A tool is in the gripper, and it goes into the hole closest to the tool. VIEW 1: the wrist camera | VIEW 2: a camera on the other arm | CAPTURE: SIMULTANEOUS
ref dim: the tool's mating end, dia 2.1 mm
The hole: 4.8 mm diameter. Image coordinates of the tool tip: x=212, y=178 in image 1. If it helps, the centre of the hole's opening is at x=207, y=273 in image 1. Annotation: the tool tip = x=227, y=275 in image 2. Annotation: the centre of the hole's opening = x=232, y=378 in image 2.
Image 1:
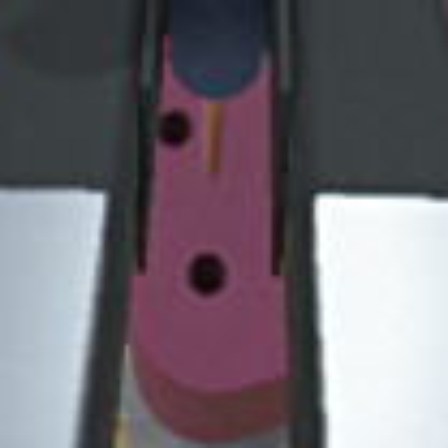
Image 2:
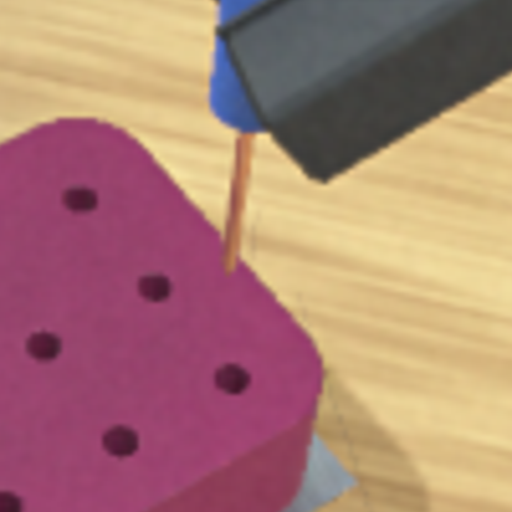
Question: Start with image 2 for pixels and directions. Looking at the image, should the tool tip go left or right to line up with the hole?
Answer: Right
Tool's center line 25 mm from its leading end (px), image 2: x=244, y=146
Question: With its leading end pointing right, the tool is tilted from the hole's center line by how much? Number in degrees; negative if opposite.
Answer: 0
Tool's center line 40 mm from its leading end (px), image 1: x=218, y=18
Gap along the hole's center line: 23.5 mm
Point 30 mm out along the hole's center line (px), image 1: x=210, y=182
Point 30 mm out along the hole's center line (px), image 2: x=252, y=239
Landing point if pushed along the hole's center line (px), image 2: x=213, y=382
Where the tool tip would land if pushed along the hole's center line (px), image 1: x=209, y=250
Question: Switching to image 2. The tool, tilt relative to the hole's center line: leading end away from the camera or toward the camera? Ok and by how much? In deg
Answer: 0°
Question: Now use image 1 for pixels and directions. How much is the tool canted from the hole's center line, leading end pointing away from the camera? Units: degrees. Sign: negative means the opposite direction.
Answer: 0
